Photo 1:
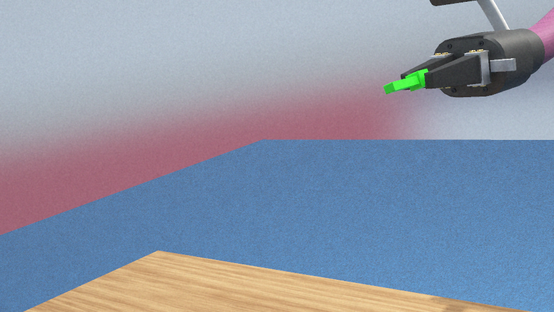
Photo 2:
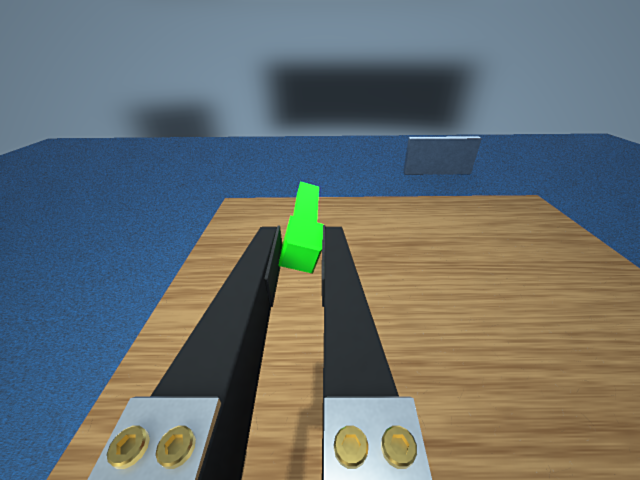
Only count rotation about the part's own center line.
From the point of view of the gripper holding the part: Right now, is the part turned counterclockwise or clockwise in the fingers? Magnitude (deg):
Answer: 17.8° clockwise
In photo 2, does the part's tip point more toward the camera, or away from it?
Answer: away
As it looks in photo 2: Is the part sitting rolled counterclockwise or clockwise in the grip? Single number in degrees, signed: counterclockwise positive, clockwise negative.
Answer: -17.8
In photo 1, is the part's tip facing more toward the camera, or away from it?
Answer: toward
